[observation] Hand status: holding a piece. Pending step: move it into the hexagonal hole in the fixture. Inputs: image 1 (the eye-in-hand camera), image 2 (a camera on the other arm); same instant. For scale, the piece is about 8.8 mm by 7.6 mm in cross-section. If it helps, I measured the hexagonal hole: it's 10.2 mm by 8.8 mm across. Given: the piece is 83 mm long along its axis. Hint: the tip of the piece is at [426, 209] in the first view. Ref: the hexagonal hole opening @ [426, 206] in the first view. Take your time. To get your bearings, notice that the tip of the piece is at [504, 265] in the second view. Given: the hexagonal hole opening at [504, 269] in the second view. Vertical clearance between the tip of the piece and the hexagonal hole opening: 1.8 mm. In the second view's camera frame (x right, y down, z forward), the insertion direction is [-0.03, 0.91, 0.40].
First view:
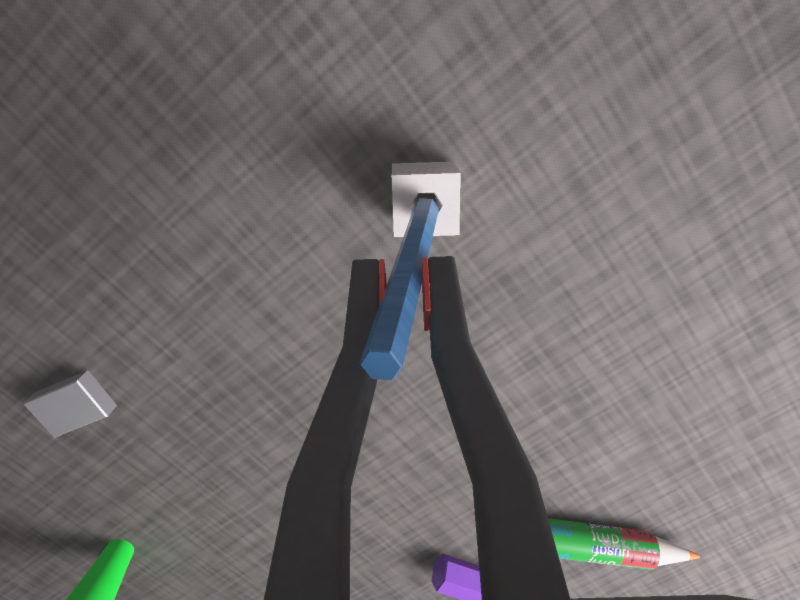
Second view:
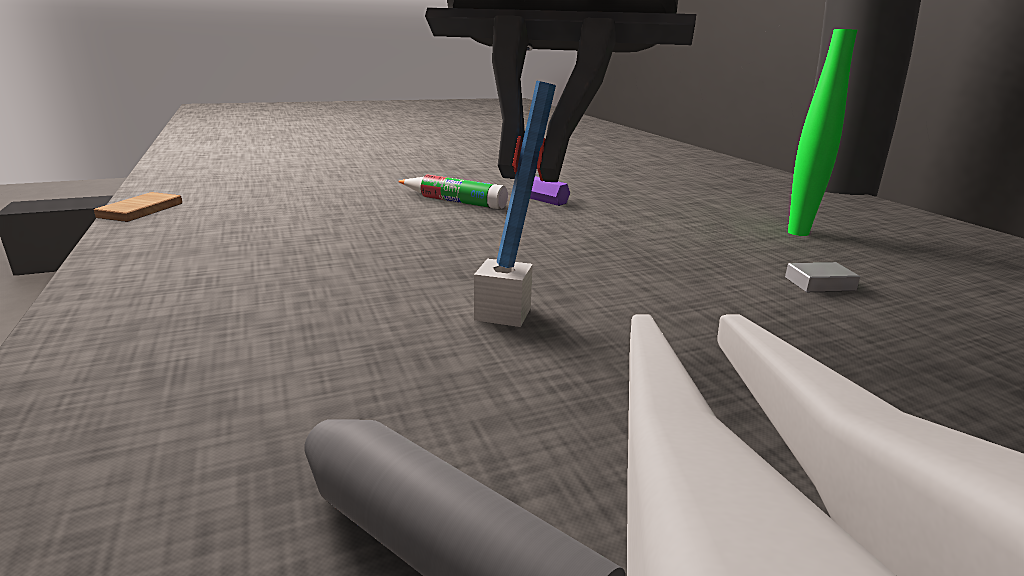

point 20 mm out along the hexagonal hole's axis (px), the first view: [430, 222]
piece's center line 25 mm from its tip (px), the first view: [416, 240]
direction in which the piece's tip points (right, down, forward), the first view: [0.15, -0.53, 0.84]
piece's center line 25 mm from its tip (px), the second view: [516, 213]
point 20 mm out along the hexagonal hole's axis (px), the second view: [505, 228]
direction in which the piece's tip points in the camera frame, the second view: [-0.22, 0.92, 0.32]
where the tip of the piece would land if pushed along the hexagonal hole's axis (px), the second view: [504, 268]
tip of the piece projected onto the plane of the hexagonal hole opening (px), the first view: [425, 207]
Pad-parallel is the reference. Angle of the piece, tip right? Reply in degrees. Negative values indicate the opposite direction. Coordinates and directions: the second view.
-9
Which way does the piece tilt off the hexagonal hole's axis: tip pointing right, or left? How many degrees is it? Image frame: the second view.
11 degrees left
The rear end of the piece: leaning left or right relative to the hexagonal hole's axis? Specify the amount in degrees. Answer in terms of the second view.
11 degrees right
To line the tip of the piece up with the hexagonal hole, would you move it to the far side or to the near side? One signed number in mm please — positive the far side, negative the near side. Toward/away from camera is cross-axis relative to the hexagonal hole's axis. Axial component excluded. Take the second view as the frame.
-0.6
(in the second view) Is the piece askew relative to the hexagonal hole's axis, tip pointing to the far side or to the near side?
near side
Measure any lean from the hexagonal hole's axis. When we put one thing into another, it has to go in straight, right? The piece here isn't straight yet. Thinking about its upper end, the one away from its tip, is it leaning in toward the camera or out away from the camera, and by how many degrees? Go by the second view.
Out away from the camera, 5 degrees.
